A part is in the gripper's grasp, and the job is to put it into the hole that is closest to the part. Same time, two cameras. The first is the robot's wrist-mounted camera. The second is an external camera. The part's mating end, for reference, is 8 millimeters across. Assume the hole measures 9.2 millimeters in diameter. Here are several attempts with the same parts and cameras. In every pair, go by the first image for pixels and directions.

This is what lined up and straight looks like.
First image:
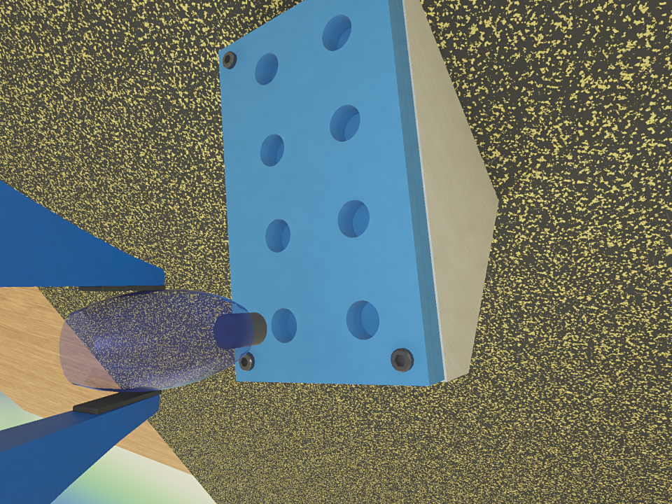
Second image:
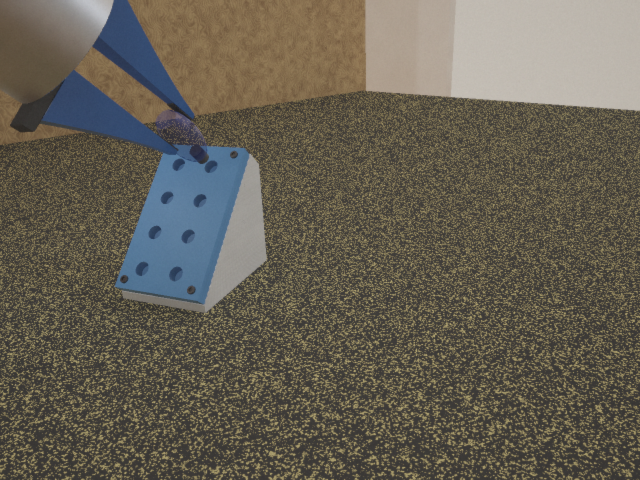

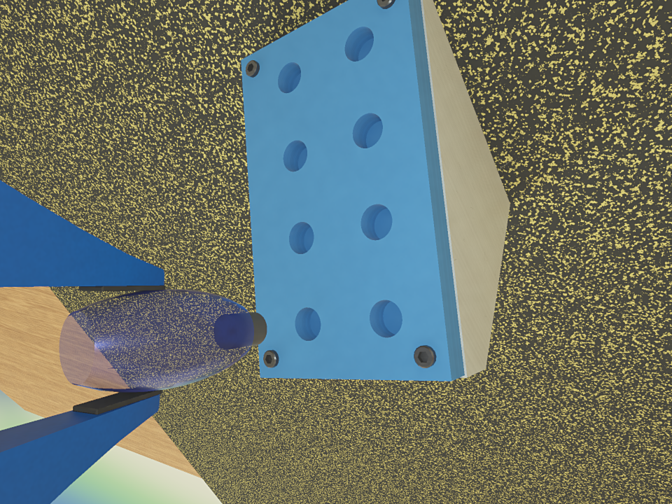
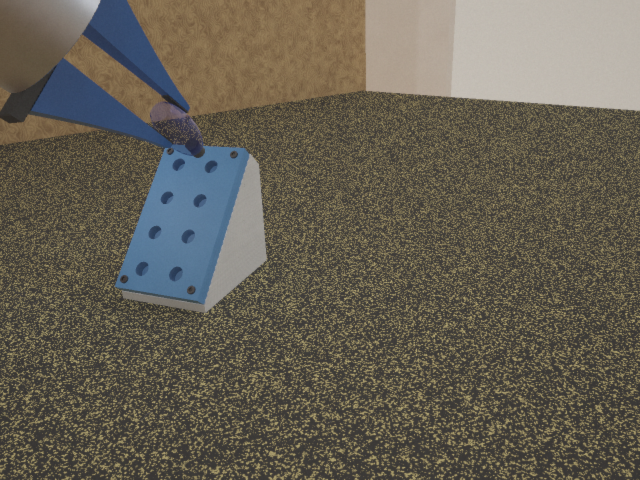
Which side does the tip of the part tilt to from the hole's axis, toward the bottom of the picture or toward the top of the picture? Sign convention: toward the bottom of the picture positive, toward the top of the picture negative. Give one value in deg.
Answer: 0
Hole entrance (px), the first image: [307, 324]
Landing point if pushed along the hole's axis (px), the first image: [302, 323]
